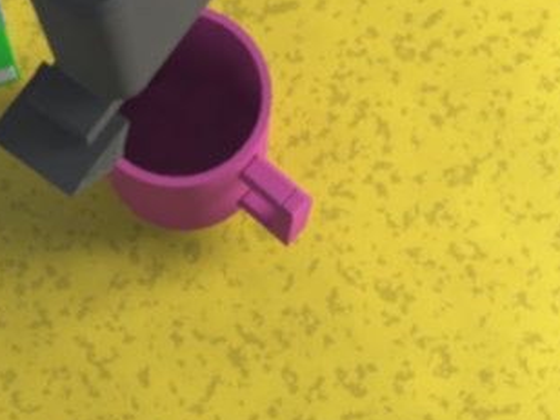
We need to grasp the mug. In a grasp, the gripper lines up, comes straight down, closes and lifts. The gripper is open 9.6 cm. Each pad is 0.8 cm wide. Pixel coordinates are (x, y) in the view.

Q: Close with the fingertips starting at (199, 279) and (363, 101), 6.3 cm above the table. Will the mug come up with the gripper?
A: Yes
